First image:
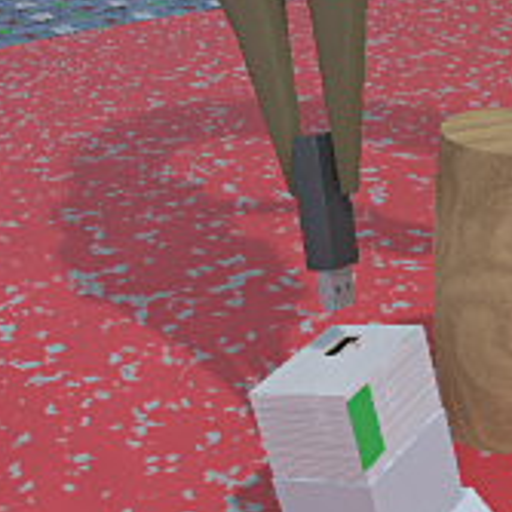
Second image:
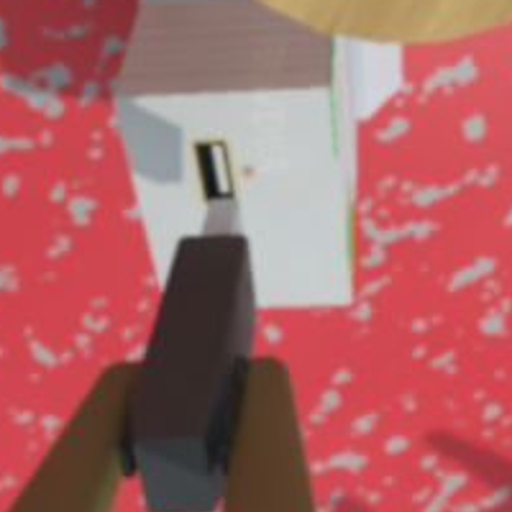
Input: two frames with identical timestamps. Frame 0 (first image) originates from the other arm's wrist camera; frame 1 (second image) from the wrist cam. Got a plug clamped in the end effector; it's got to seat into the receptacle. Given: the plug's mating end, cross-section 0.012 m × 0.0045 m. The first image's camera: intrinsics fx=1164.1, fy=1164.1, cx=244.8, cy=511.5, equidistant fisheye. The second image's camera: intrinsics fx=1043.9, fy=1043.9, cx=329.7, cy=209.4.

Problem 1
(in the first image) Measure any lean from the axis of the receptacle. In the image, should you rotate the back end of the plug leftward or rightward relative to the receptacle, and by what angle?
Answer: Leftward, 7°
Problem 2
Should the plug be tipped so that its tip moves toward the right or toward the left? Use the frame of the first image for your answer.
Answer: Its tip should move toward the right.
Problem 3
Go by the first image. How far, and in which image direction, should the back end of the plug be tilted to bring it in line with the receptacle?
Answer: 7° to the left
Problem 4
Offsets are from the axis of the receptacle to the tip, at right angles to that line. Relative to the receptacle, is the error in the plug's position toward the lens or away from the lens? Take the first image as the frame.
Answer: Toward the lens
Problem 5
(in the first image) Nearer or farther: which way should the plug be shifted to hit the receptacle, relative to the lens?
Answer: Farther
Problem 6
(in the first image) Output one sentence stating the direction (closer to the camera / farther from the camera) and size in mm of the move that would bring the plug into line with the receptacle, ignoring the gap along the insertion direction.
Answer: Move it 2.8 mm farther from the camera.
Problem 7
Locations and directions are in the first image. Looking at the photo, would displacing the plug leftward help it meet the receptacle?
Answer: Yes
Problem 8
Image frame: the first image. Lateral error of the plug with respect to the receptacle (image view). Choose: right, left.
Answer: Right
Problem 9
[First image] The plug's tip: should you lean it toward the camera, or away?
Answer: away
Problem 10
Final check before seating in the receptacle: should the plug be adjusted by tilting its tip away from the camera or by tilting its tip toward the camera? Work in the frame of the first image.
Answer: It should be adjusted by tilting its tip 9° away from the camera.
